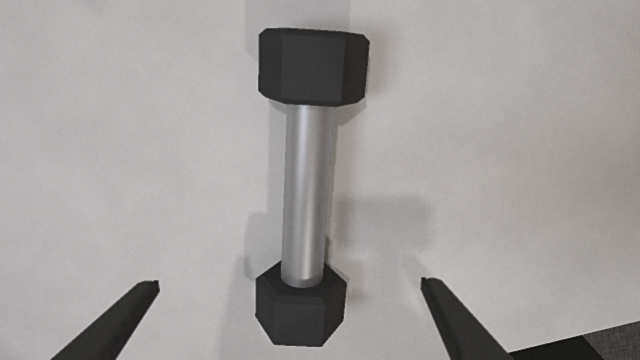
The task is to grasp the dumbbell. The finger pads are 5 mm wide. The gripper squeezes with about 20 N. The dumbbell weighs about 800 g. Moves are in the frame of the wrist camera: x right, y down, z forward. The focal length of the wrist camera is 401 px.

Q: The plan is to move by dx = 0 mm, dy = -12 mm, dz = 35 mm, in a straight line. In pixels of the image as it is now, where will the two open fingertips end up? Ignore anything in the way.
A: (192, 235) and (398, 233)

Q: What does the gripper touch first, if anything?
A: Nothing
